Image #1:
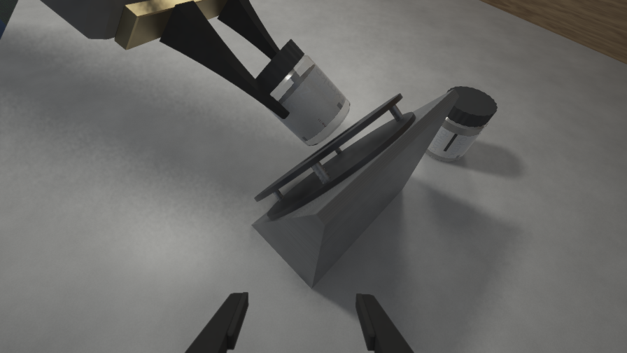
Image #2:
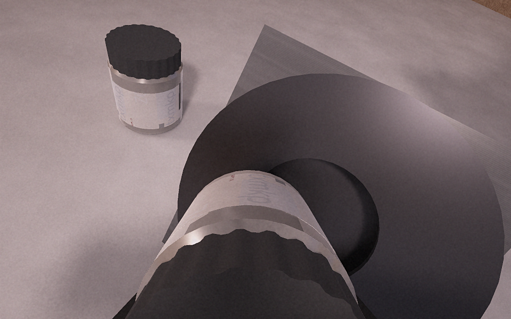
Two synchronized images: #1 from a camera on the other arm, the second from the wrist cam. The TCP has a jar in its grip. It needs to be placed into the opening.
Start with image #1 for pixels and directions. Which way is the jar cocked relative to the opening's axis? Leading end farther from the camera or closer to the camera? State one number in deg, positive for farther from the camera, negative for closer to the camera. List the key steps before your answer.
If it were straight, the jar would be seen about 92° from end-on
It's seen about 74° from end-on
Its rear end leans 92 - 74 = 18° closer to the camera, so its leading end points farther from the camera
Final answer: +18

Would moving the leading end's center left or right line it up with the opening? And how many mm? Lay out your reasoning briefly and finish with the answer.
Leading end at (328, 125), opening at (329, 143)
Gap along the axis ≈ 10.8 mm
Pushed straight in, it lands at (337, 137)
Its miss has a component of 9.8 px right
Scale that way ≈ 1.43 px/mm
Offset = 9.8 / 1.43 = 6.9 mm
Final answer: left, 6.9 mm

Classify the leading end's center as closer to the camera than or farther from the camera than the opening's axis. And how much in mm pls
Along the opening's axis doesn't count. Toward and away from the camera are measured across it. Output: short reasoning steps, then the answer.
Image #1: leading end at (328, 125), opening at (329, 143)
Image #2: leading end at (249, 229), opening at (308, 222)
Let g be the gap along the axis, d the offset away from image #1's camera, and s the offset to the right in image #1
s ≈ 6.8 mm
In image #1 it looks 11.2 mm out along the axis: 1.0 g + 0.02 d = 11.2
In image #2 it looks -17.6 mm across the axis (right is positive): -0.71 d - 0.7 s = -17.6
Solving: g = 10.8 mm, d = 18.1 mm
Final answer: farther, 18.1 mm

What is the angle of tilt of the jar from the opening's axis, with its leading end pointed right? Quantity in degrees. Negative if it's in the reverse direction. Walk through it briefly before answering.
Leading end at (328, 125)
50 mm back along its center line: (278, 73)
If it were straight, that would be at (288, 67)
The difference has a component of 11.7 px left
At about 1.46 px/mm, that's 11.7 / 1.46 = 8.0 mm
Its rear end leans asin(8.0 / 50) = 9° that way, so its leading end points right
Final answer: +9
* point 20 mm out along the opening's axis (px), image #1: (312, 118)
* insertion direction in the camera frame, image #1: [0.58, 0.81, 0.08]
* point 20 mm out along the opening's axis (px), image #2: (298, 246)
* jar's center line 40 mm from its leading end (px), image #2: (247, 311)
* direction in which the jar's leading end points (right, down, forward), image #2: [-0.02, -0.17, 0.99]
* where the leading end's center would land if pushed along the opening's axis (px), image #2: (259, 219)
